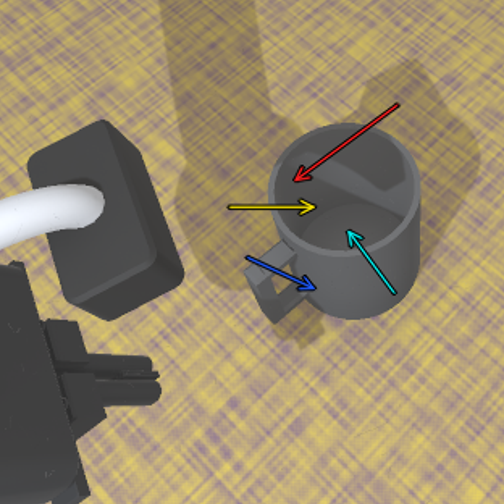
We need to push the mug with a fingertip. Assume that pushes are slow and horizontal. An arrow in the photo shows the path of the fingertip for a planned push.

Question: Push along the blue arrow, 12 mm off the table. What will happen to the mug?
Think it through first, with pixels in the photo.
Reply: The push goes from [247, 257] to [313, 288].
In the photo, it goes mostly right.
The center of mass is at [344, 237]. Projected to the push's height, it's at [347, 256].
The push's line passes below the center of mass.
Pushing right, below the center of mass, turns it counterclockwise.
Answer: It slides, and turns counterclockwise by about 20° (seen from above).
